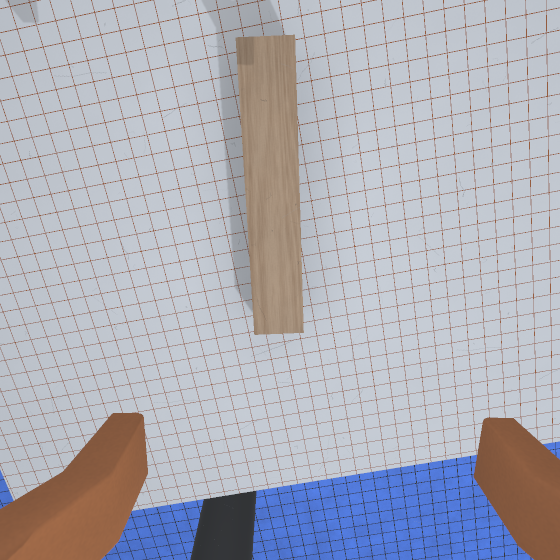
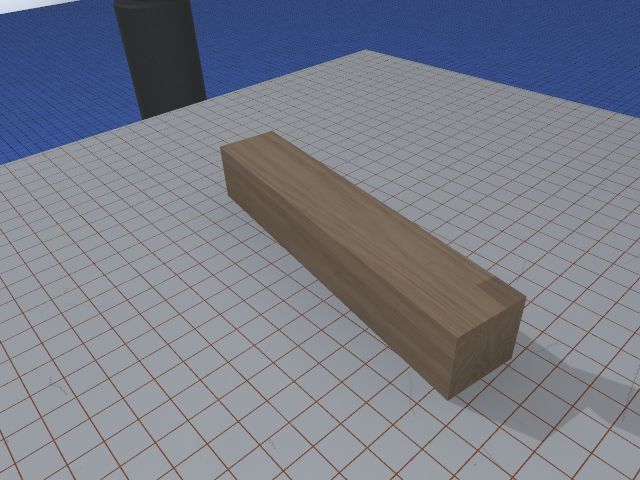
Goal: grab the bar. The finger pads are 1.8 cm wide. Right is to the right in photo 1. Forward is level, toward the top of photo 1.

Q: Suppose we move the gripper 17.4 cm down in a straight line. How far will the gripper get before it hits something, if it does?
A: About 17.0 cm
